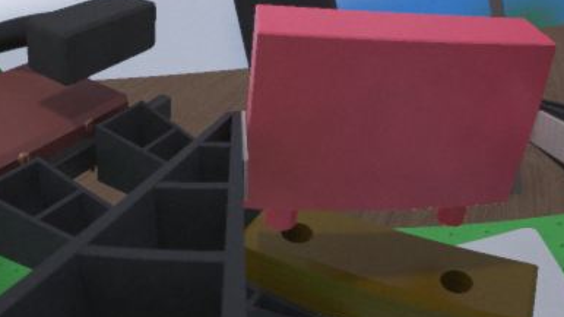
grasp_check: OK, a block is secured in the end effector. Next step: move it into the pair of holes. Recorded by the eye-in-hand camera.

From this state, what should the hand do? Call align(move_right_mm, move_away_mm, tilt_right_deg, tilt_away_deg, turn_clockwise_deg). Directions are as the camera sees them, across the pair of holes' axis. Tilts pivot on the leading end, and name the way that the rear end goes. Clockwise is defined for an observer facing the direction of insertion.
align(4.1, -1.3, -1, 2, 29)
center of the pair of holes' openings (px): [374, 258]
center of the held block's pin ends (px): [368, 222]
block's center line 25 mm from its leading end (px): [387, 143]
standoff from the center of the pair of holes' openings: 10.9 mm
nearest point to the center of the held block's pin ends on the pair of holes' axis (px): [382, 228]
